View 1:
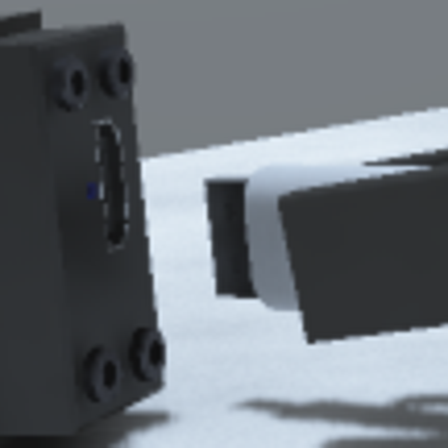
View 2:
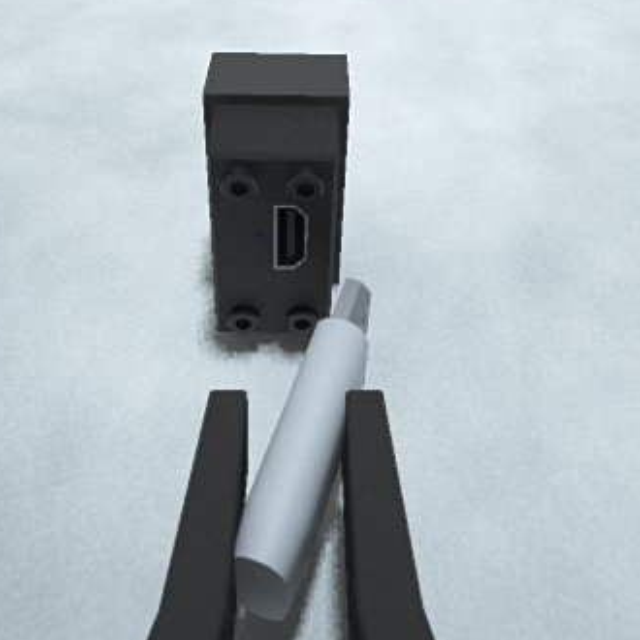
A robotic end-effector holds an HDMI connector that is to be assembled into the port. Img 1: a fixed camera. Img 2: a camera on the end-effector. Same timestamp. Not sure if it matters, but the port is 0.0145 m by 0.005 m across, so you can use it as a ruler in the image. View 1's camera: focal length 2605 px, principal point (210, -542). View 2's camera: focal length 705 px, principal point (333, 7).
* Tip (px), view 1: (222, 234)
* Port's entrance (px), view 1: (112, 183)
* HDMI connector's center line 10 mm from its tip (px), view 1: (277, 236)
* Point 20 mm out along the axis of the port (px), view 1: (258, 174)
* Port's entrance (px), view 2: (290, 237)
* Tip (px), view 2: (357, 307)
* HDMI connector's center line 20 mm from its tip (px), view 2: (319, 414)
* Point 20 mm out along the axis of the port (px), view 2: (286, 337)
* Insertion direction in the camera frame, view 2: [-0.03, -0.47, 0.88]
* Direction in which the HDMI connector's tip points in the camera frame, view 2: [0.31, -0.45, 0.84]
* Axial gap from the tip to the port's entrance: 0.8 cm
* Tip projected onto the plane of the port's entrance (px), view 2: (354, 271)
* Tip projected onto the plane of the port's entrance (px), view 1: (167, 236)

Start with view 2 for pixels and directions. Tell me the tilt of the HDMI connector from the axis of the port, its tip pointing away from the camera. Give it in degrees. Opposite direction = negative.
0

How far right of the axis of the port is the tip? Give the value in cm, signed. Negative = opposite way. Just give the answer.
+1.1

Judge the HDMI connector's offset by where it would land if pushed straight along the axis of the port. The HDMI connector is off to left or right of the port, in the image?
Right

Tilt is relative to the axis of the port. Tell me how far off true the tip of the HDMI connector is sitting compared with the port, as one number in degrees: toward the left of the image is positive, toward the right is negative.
-19°

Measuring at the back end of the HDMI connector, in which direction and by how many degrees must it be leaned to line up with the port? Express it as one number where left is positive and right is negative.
-19°

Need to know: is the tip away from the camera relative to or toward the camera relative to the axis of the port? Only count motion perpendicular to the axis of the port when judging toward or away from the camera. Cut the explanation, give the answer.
Away

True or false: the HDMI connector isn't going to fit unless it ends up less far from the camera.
True

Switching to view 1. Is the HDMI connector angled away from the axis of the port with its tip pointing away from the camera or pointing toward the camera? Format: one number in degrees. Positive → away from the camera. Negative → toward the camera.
+19

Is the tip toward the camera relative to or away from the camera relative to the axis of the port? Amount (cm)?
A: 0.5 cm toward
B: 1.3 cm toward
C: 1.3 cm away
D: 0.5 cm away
C

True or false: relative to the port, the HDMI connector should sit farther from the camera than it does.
False
